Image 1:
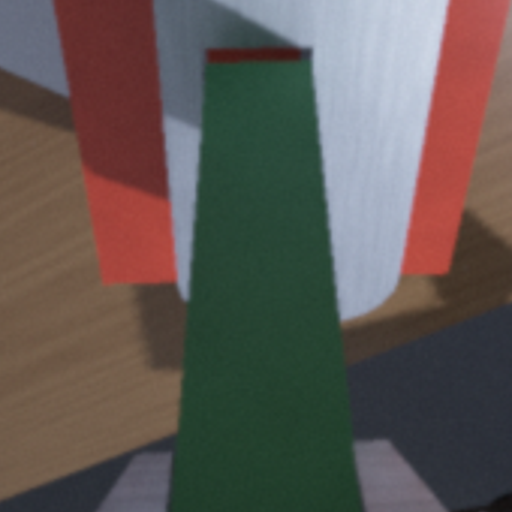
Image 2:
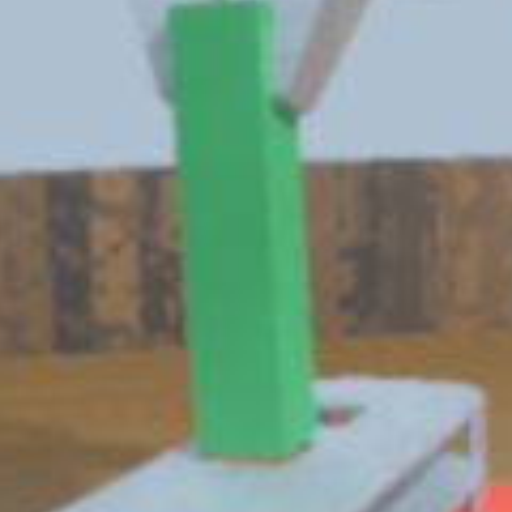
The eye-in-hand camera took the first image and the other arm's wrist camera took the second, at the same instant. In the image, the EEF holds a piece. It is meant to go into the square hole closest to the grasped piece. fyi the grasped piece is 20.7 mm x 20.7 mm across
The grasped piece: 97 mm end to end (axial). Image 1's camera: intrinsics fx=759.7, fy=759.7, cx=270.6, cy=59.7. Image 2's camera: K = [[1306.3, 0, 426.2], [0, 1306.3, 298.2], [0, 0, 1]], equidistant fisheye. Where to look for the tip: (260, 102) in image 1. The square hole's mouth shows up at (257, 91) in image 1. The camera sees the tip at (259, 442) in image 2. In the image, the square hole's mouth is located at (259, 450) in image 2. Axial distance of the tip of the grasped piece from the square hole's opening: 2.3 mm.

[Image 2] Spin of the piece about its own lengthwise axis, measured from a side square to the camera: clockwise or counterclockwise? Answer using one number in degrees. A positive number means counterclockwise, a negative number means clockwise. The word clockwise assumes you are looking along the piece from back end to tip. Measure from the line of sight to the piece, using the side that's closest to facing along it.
-22.9

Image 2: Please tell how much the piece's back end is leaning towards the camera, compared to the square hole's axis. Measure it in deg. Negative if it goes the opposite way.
+0.7

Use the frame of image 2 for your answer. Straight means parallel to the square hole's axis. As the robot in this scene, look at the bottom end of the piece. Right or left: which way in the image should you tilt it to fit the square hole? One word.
left

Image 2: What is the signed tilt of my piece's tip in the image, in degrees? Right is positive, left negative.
2.1°

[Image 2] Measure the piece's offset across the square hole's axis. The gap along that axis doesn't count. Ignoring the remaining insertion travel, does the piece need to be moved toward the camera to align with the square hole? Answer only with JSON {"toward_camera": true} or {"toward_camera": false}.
{"toward_camera": false}

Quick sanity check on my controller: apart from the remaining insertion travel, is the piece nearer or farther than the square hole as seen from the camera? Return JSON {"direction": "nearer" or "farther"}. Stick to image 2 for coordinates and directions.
{"direction": "nearer"}
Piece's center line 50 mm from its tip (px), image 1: (263, 319)
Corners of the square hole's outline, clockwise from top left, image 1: (201, 48), (313, 46), (308, 131), (205, 133)
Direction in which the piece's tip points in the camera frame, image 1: [-0.02, -0.60, 0.80]
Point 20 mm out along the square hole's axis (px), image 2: (255, 364)
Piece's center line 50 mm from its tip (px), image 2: (243, 220)
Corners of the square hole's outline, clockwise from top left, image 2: (194, 459), (235, 436), (321, 442), (285, 466)
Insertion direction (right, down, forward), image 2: [0.01, 0.99, 0.14]
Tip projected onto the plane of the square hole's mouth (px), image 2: (259, 451)
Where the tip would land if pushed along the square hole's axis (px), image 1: (259, 95)
